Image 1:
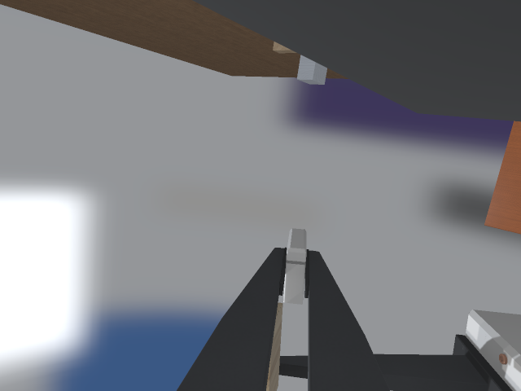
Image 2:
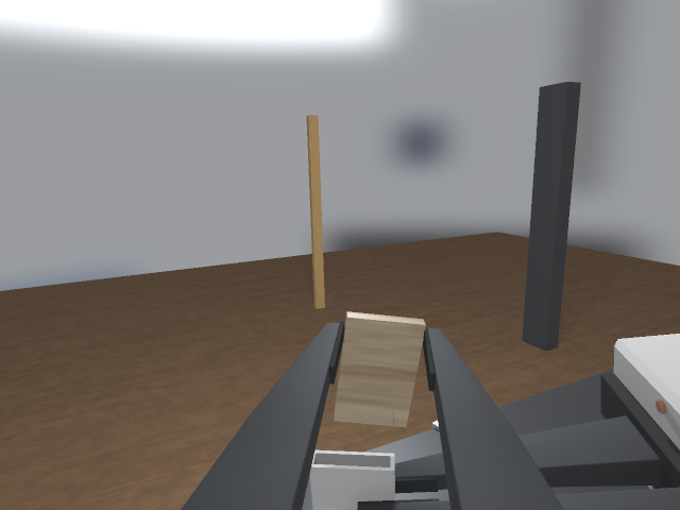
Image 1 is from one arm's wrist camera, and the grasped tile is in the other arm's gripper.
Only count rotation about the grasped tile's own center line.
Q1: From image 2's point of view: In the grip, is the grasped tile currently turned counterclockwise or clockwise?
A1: counterclockwise
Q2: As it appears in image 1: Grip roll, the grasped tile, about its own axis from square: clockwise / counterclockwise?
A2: clockwise
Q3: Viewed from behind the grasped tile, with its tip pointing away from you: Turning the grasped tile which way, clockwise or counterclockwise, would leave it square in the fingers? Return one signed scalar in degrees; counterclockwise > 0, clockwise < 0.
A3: -6
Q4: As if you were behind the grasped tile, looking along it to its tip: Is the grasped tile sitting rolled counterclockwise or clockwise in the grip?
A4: counterclockwise
